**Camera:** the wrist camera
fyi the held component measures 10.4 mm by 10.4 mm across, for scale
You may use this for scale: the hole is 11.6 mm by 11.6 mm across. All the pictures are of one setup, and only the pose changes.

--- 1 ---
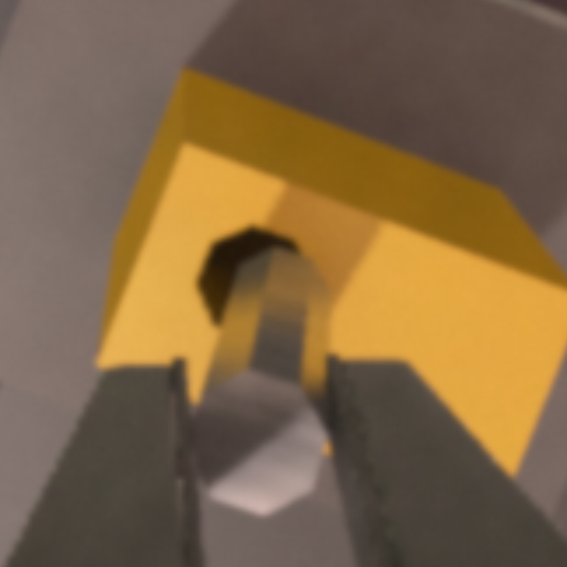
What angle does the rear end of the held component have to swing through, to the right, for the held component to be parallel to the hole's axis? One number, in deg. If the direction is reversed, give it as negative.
5
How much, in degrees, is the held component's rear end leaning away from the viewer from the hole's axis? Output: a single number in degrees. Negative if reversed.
-6
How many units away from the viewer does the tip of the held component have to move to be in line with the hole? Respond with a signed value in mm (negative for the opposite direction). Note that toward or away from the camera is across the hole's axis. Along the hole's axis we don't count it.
-2

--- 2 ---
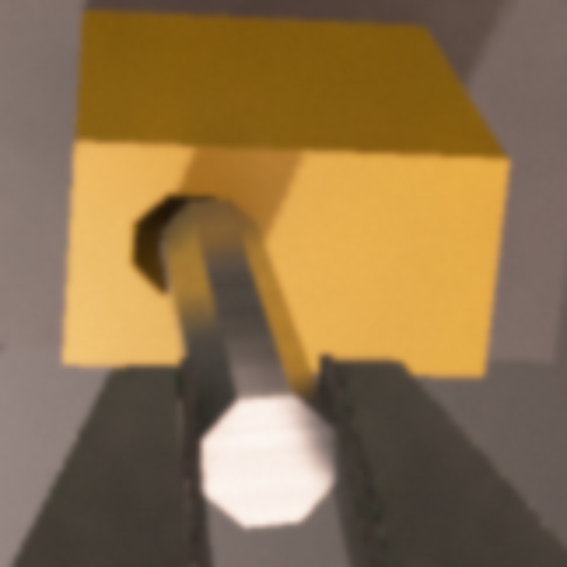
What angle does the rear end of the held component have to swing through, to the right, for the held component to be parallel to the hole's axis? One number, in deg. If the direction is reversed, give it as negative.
-3
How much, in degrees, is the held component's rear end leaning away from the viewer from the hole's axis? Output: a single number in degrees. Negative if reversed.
-5

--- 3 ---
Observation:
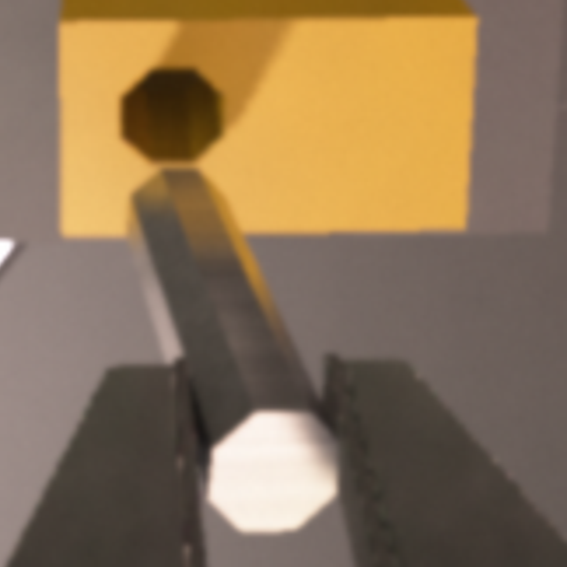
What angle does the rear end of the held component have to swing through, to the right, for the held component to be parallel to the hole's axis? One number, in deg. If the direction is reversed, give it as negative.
-8
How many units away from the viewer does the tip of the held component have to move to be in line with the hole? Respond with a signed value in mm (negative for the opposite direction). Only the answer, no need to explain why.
-6

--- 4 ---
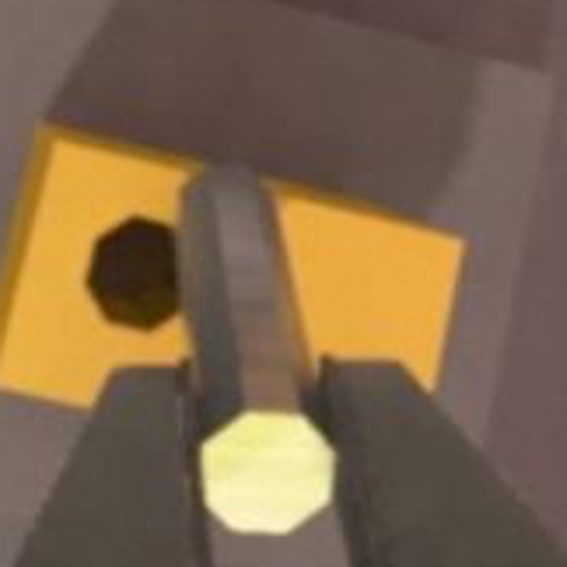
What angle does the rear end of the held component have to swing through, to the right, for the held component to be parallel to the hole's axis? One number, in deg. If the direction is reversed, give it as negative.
5
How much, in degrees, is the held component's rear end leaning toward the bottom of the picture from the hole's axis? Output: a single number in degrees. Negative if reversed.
21
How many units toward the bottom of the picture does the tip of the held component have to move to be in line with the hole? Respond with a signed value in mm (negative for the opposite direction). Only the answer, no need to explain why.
7

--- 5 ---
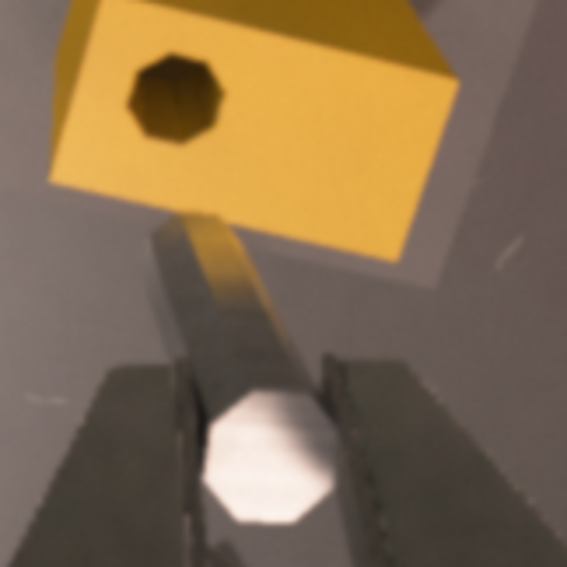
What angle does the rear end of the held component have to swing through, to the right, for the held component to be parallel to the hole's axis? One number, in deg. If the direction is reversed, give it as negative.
-5
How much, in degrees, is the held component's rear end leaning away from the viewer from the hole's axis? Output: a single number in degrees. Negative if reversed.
-8
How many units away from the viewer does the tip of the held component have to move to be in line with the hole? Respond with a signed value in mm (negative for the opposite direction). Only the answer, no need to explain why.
-6

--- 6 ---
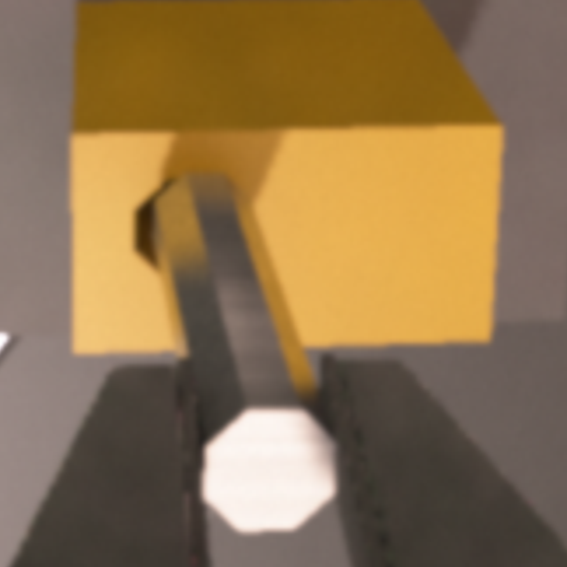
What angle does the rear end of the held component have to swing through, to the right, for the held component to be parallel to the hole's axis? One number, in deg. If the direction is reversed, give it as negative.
-3
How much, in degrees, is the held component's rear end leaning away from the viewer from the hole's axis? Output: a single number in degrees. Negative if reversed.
-1
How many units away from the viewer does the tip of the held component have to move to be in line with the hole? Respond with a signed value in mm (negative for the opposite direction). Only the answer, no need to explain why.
2

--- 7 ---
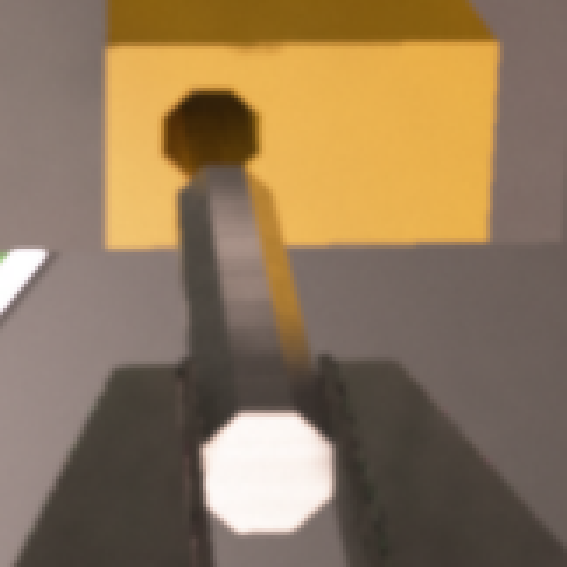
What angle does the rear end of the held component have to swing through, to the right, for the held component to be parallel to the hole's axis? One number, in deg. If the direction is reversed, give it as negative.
0
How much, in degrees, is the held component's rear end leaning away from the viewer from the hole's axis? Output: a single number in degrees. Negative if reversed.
0
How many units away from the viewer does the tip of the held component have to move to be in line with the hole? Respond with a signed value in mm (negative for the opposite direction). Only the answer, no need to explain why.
0

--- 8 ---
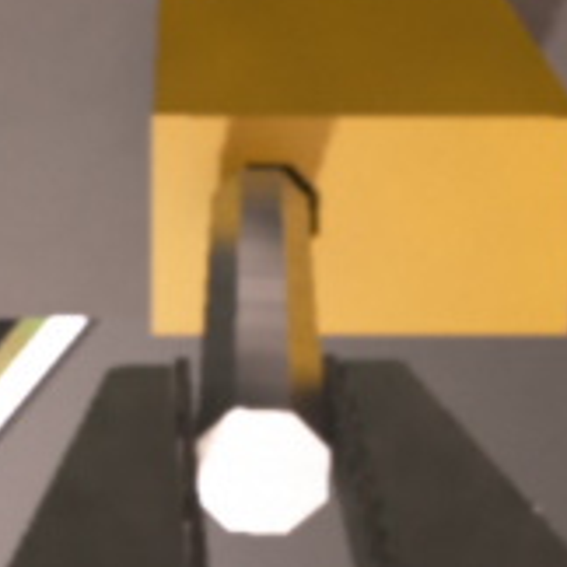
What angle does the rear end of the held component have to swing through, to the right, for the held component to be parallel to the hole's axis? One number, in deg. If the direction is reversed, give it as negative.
3
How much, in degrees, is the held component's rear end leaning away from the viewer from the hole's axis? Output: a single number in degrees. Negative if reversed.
-1
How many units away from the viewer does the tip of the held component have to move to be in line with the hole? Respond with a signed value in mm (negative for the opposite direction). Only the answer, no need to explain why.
2
